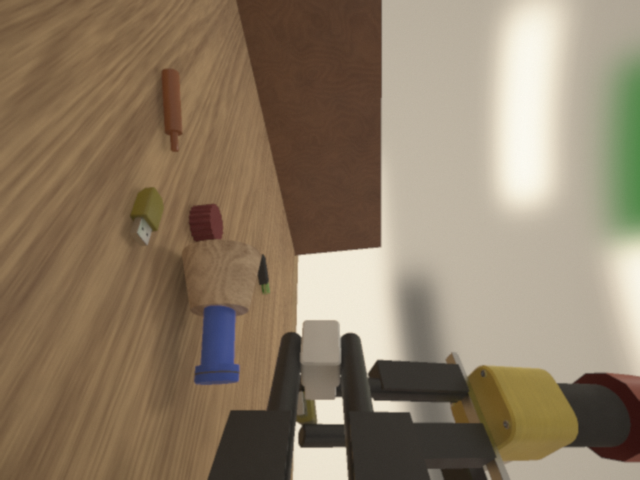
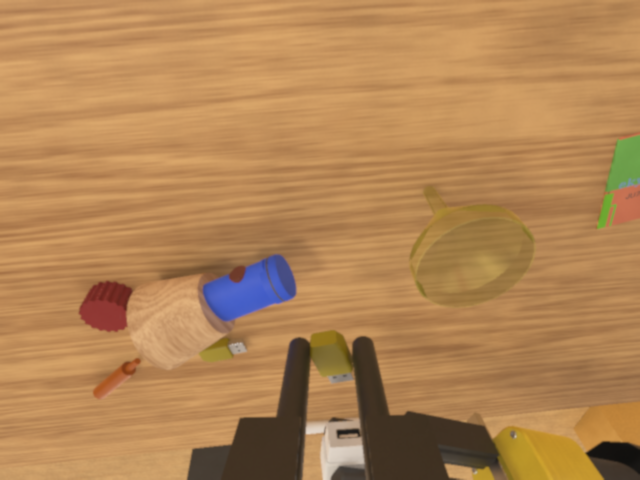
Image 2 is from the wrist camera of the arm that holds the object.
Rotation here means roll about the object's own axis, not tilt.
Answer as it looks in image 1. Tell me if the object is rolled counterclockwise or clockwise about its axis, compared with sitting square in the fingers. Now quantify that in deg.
clockwise, 1 degree

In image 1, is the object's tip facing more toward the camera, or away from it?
toward

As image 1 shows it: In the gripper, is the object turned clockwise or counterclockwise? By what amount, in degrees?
clockwise, 1 degree
